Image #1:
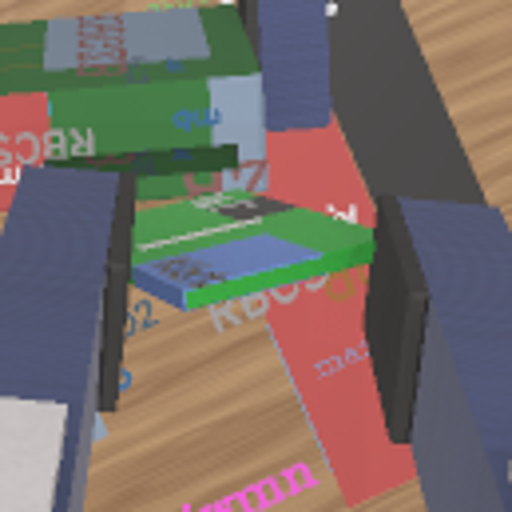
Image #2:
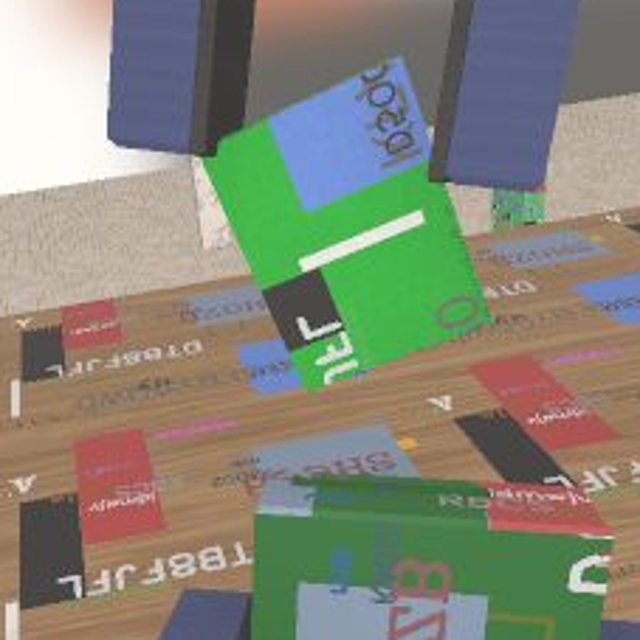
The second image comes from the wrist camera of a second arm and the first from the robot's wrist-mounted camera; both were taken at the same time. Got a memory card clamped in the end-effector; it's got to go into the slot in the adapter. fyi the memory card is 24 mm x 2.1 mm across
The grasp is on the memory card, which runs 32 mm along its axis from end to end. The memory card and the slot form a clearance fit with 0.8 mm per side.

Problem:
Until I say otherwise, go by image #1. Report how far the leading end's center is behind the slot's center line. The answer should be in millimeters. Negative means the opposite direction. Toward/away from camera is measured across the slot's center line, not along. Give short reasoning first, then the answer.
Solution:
Image #1: leading end at (149, 217), slot at (141, 164)
Image #2: leading end at (396, 356), slot at (390, 487)
Let g be the gap along the axis, d the offset away from image #1's camera, and s the offset to the right in image #1
s ≈ 0.4 mm
In image #1 it looks 6.2 mm out along the axis: 0.38 g + 0.92 d = 6.2
In image #2 it looks 16.3 mm out along the axis: 0.95 g + 0.32 d - 0.02 s = 16.3
Solving: g = 17.3 mm, d = -0.4 mm
Answer: -0.4

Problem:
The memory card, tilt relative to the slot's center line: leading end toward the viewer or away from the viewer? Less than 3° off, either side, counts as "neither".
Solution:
away

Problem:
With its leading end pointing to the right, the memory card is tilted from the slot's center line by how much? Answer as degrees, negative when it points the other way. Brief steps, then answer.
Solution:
Leading end at (149, 217)
30 mm back along its center line: (283, 268)
If it were straight, that would be at (163, 348)
The difference has a component of 128.3 px to the right
At about 10.35 px/mm, that's 128.3 / 10.35 = 12.4 mm
Its tail end leans asin(12.4 / 30) = 24° that way, so its leading end points to the left
Answer: -24

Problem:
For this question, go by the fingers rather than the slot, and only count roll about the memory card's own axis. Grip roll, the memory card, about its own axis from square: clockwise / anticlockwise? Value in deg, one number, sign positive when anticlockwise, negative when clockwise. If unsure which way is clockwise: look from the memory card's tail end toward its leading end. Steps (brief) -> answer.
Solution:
Across its leading end, its midline runs from (148, 208) to (151, 225)
Square in the fingers, that would run from (150, 208) to (149, 226)
So it's rolled about 13° anticlockwise
Answer: 13

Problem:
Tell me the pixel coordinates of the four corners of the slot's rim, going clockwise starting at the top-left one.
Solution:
(43, 159), (238, 143), (239, 169), (46, 185)

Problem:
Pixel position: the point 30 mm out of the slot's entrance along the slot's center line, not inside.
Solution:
(152, 270)

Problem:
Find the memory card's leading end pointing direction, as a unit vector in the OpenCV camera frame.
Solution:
[-0.36, -0.01, 0.93]

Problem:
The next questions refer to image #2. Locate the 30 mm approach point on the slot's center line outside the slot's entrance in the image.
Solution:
(407, 251)

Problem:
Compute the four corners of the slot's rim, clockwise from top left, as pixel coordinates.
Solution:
(292, 477), (488, 488), (492, 498), (290, 485)

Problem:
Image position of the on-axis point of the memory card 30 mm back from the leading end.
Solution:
(303, 121)

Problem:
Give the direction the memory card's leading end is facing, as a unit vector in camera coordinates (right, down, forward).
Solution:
[0.41, 0.81, 0.42]

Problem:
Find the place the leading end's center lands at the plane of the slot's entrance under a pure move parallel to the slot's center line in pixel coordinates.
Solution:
(387, 488)

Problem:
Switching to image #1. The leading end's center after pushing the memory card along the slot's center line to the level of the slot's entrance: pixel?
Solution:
(143, 161)
